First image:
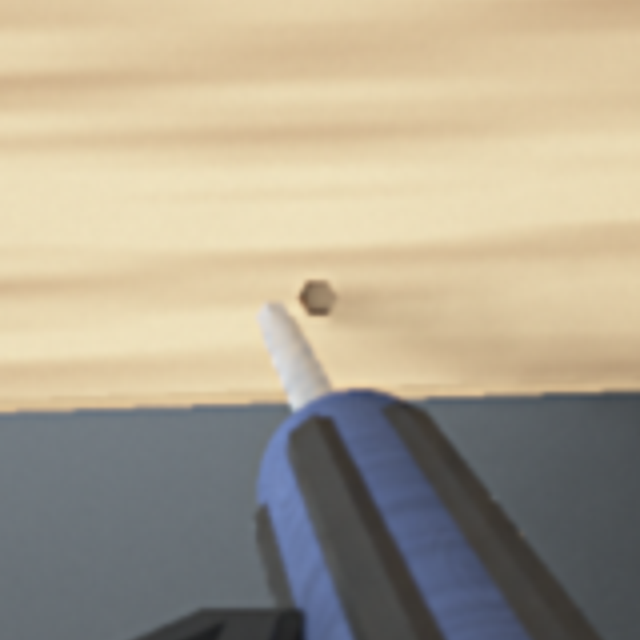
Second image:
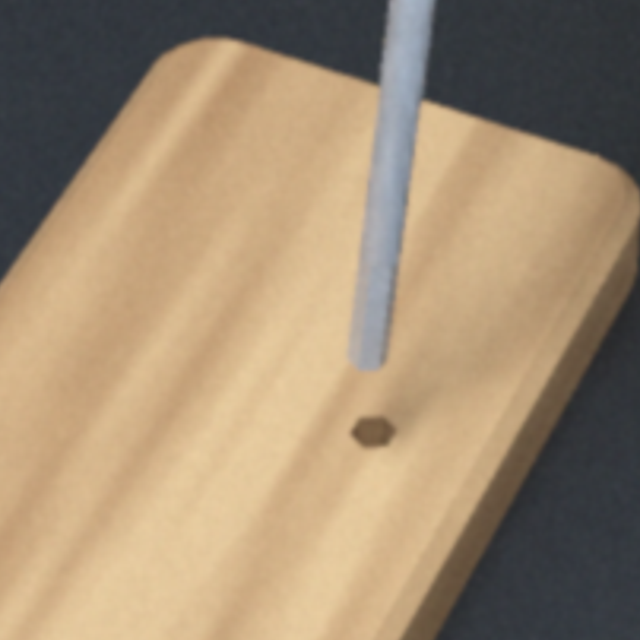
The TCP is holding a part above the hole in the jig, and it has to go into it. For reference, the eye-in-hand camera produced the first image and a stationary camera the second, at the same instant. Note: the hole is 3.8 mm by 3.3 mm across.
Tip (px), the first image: (273, 317)
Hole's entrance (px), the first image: (317, 297)
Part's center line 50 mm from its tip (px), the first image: (316, 404)
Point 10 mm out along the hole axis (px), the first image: (305, 310)
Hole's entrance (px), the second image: (373, 432)
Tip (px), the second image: (366, 361)
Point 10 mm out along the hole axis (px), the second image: (376, 343)
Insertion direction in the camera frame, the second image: [-0.01, 0.74, 0.67]
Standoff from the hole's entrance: 11 mm
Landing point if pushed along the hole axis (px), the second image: (363, 457)
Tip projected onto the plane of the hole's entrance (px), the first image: (288, 303)
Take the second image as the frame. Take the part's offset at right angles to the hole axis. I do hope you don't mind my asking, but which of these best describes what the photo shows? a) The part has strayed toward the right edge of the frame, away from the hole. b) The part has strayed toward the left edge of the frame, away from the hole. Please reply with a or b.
b
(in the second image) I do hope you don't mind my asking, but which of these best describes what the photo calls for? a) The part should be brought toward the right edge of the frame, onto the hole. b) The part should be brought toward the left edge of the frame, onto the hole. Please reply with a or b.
a
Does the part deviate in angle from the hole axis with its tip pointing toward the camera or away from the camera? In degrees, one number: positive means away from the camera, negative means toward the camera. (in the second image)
-9
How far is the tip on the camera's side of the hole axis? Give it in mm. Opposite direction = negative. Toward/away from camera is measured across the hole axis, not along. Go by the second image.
+3
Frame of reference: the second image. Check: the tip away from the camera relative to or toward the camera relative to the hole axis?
Toward
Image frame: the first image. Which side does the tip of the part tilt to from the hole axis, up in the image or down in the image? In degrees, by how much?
0 degrees
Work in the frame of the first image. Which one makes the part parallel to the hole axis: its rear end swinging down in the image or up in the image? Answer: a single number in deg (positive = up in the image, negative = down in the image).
0
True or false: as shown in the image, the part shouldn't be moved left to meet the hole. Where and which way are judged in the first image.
True
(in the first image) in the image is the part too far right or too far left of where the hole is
too far left
